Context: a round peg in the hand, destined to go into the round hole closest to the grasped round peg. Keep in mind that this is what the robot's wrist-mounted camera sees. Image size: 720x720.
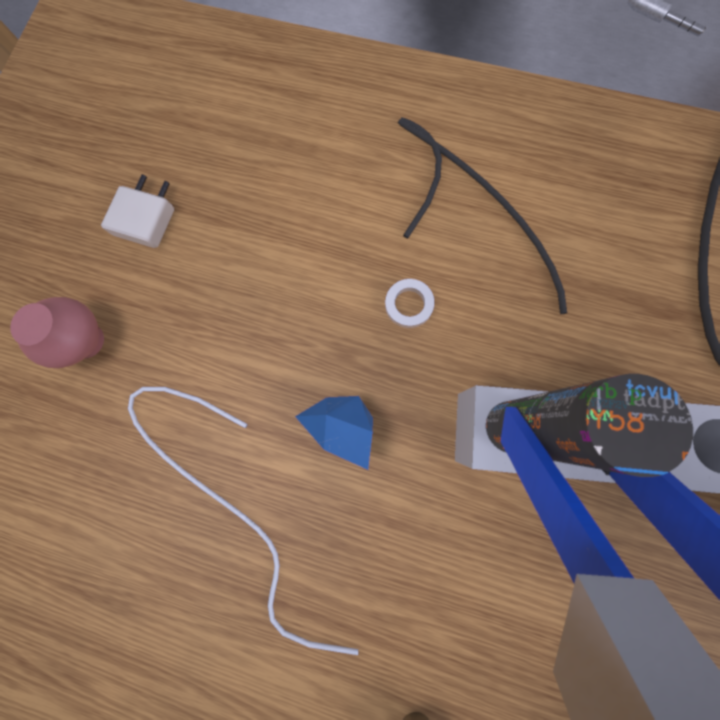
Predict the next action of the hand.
It's lined up and straight, so push it straight in.
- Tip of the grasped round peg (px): [512, 427]
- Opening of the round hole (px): [512, 427]
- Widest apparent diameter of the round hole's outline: 55 px
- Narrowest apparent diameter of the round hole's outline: 51 px
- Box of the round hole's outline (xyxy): [485, 400, 538, 454]
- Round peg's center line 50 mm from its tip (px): [552, 426]
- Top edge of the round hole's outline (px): [509, 400]
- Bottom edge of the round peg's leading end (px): [514, 453]
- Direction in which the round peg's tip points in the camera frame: [0.05, 0.18, 0.98]
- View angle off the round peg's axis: 17.6°
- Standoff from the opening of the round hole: 0.02 cm
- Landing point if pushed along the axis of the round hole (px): [512, 427]
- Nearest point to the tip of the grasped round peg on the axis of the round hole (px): [512, 427]
